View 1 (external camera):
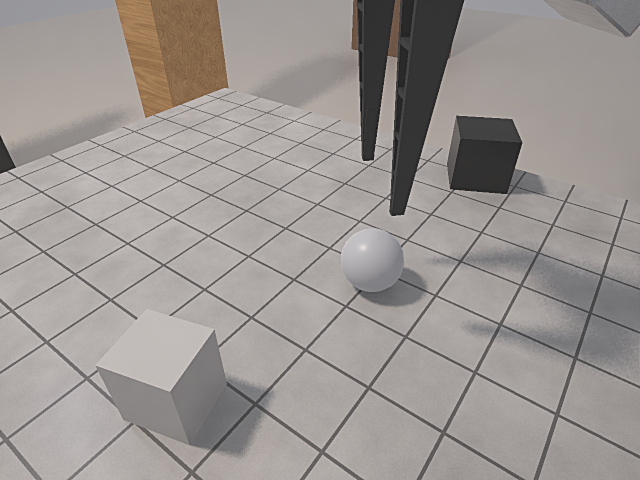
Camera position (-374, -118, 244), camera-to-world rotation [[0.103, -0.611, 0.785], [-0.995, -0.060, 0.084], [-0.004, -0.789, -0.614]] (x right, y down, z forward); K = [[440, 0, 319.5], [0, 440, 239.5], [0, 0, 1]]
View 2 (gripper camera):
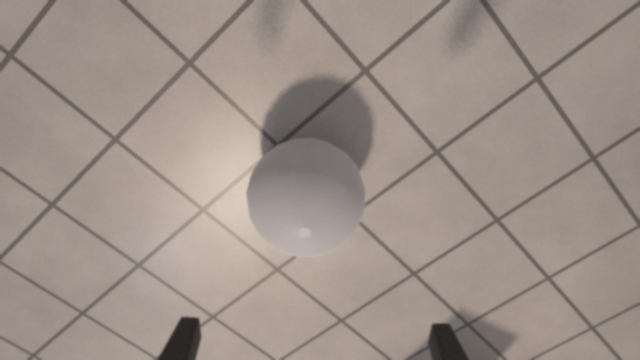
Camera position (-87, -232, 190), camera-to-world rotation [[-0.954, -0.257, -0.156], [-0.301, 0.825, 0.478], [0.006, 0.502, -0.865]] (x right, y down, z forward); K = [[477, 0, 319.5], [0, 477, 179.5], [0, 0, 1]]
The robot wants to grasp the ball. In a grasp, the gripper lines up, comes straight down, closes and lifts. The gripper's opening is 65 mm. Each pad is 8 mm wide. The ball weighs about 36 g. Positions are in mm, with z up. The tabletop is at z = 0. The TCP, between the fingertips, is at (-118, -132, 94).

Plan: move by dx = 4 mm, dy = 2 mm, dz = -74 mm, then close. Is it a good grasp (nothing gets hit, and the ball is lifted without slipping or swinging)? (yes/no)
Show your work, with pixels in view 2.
Open fingertips: (227, 192) and (382, 197)
Their height above the table: 20 mm
Way in: clear.
The fingers overlap it by 28 mm from their tips.
Width at the pads: 48 mm
Once gripped, the pads press on it head-on.
Weight: about 36 g
Center of mass: (306, 197), 2 mm horizontally from the middle of where it's gripped
The pads can hold that.
Answer: yes

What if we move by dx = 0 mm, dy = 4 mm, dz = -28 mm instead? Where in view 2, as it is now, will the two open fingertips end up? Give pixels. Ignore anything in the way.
(215, 272) and (407, 277)

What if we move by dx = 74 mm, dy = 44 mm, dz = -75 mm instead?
(50, 227) and (199, 232)

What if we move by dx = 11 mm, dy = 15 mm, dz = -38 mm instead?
(184, 269) and (363, 274)

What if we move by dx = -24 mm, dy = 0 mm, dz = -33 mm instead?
(289, 268) and (473, 273)

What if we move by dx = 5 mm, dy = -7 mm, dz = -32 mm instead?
(209, 234) and (404, 240)
